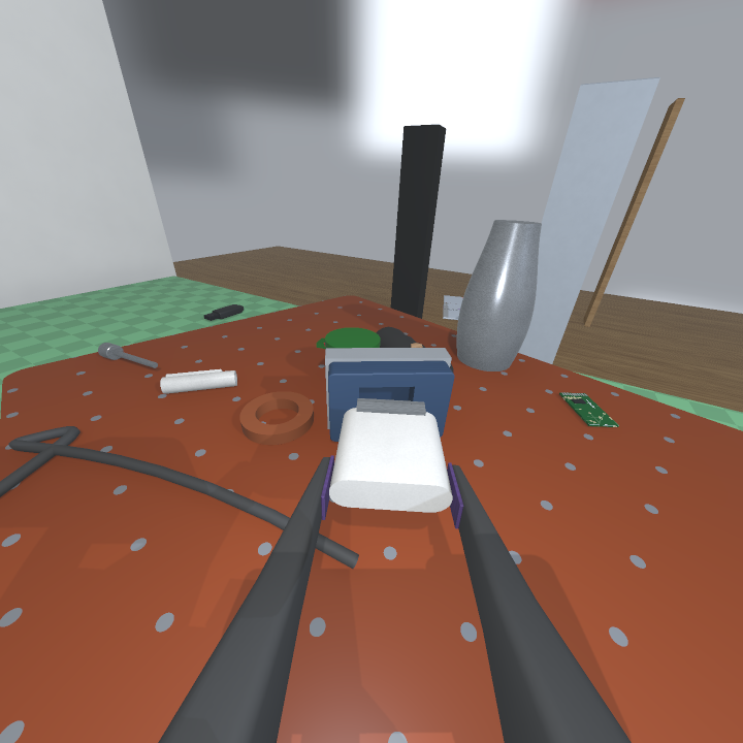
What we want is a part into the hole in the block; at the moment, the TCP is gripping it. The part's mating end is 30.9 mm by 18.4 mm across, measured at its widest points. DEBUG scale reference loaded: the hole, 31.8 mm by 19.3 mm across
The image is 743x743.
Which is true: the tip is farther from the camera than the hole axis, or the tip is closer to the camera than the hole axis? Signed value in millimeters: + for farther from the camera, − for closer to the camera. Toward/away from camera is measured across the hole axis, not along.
-12.5
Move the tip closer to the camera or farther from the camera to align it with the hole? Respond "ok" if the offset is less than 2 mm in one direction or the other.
Farther
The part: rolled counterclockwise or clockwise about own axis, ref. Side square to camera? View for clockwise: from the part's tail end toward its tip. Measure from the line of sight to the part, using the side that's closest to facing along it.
Clockwise
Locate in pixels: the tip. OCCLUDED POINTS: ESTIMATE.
(389, 407)
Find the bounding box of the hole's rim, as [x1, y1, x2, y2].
[358, 386, 414, 415]
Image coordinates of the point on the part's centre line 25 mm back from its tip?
(389, 442)
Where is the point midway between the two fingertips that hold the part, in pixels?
(390, 469)
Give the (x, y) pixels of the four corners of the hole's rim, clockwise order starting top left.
(359, 387), (414, 386), (411, 413), (358, 415)
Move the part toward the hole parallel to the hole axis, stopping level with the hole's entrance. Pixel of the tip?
(383, 383)
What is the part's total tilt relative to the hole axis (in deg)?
8
